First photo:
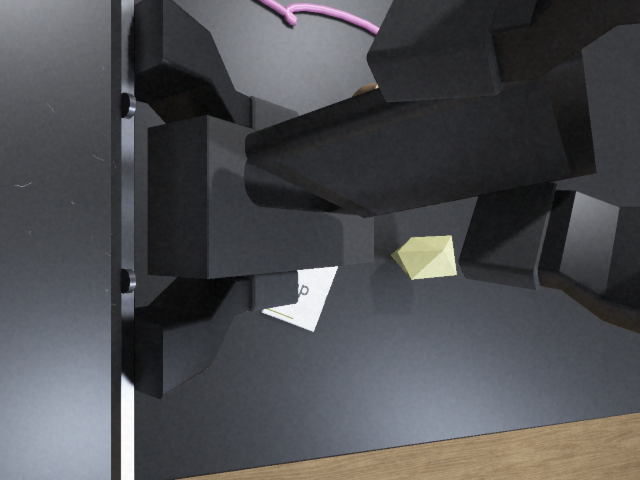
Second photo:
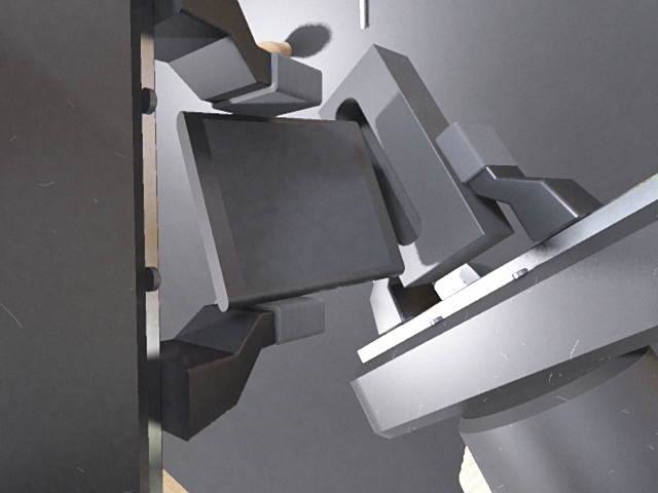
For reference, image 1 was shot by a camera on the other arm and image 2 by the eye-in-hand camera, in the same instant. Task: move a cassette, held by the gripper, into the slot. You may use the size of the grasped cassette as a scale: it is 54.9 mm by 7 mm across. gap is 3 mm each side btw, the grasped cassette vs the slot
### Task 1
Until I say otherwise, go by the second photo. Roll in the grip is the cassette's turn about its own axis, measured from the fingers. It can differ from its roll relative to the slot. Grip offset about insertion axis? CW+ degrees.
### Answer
-20°
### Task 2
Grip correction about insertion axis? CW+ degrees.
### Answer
+20°
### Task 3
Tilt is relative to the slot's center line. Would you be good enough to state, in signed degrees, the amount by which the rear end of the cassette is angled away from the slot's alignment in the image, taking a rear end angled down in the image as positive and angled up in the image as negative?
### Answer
+4°
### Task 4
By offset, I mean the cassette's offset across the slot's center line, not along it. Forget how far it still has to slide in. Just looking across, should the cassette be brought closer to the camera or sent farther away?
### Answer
farther away
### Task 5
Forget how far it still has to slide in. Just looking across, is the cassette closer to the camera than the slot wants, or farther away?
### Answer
closer
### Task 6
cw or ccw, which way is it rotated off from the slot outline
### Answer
cw
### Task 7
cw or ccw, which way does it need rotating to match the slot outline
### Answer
ccw
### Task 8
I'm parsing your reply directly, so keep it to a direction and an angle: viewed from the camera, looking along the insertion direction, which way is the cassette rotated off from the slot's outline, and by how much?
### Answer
clockwise 10°
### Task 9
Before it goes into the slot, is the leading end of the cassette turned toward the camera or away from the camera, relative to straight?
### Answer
toward
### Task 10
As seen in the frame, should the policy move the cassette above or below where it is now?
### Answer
Above
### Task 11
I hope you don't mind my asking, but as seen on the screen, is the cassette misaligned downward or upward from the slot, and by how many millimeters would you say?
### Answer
Downward, 9.6 mm
